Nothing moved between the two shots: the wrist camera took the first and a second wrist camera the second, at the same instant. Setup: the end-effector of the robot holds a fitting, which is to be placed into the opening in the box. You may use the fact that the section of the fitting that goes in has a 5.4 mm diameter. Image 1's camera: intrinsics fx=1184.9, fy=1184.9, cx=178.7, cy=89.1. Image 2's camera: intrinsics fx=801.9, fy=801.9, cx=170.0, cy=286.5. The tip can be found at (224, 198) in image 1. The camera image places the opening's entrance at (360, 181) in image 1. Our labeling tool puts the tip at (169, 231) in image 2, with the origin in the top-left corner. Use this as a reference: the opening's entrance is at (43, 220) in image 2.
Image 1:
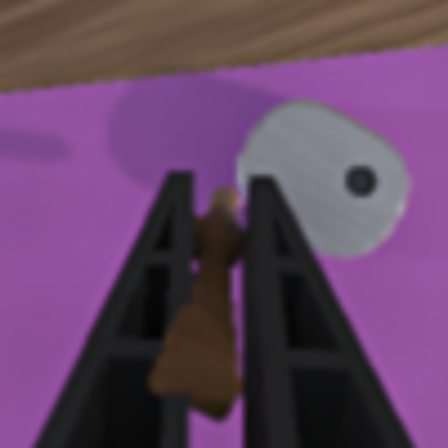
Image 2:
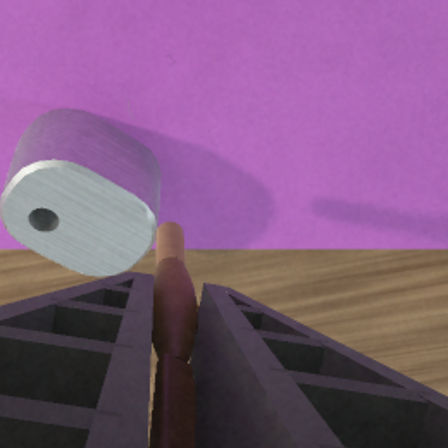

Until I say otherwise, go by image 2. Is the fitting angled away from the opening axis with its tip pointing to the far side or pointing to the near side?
Far side

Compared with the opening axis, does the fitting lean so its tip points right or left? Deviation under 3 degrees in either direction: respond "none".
none

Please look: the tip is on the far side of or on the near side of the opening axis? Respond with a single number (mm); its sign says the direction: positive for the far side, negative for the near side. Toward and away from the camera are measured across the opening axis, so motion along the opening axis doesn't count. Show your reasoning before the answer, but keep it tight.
Tip at (169, 231), opening at (43, 220)
Gap along the axis ≈ 4.0 mm
Pushed straight in, it lands at (170, 218)
Its miss has a component of 20.6 px to the near side
Scale that way ≈ 3.9 px/mm
Offset = 20.6 / 3.9 = 5.3 mm
Final answer: -5.3

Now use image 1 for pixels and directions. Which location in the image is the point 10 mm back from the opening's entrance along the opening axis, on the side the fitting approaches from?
(367, 182)

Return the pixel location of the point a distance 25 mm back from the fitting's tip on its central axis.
(218, 237)

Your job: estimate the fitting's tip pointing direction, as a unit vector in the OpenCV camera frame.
[0.08, -0.16, 0.98]

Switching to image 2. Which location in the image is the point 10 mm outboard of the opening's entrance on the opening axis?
(35, 253)

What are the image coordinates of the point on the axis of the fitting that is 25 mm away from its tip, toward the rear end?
(172, 302)

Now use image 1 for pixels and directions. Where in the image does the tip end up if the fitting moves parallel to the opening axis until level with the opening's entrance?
(224, 197)
